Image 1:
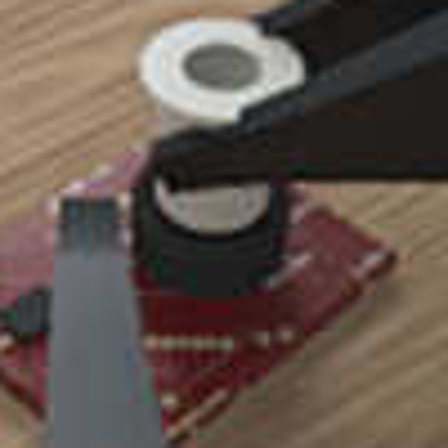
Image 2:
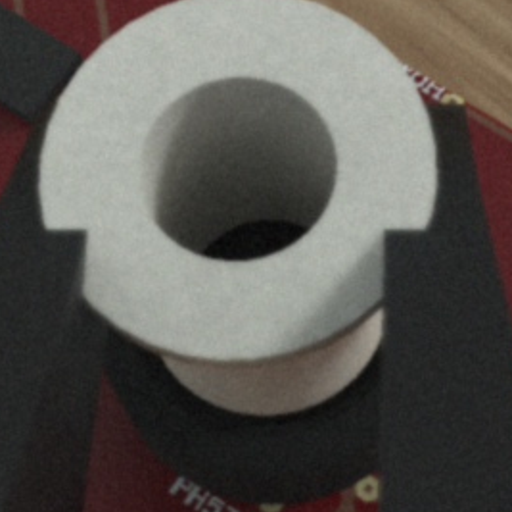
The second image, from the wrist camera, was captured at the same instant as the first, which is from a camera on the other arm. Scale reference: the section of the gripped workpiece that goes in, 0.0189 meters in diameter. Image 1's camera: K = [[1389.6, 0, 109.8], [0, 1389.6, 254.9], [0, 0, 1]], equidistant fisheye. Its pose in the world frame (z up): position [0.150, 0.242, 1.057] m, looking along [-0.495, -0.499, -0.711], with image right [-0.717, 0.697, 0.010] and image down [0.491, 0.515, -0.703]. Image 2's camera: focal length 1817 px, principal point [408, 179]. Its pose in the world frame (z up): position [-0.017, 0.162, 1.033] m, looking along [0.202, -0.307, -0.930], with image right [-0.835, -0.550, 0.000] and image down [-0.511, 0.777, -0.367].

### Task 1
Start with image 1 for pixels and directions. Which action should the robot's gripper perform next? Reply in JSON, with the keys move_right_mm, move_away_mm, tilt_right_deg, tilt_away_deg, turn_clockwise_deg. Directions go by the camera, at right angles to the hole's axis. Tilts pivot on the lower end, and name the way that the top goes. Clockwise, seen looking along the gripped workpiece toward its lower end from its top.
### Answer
{"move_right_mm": 0.0, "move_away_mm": 0.0, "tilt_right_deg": 0, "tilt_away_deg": 0, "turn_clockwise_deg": 0}

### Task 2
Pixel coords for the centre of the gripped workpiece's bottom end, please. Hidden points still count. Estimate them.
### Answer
[211, 192]

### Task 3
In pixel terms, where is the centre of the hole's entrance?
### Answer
[211, 195]

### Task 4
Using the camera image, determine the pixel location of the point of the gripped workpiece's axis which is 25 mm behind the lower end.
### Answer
[221, 75]

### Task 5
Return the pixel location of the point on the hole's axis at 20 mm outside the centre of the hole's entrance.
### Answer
[219, 104]

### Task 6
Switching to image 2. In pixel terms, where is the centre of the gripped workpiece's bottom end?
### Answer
[268, 296]

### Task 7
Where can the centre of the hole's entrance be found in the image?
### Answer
[268, 299]

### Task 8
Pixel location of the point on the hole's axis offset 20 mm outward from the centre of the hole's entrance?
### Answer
[247, 209]

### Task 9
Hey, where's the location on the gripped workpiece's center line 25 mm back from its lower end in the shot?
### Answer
[240, 177]

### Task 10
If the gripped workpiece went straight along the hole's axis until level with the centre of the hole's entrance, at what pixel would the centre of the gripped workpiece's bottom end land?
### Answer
[268, 299]

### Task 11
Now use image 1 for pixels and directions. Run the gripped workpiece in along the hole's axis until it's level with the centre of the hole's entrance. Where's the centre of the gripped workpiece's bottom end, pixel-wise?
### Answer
[211, 195]
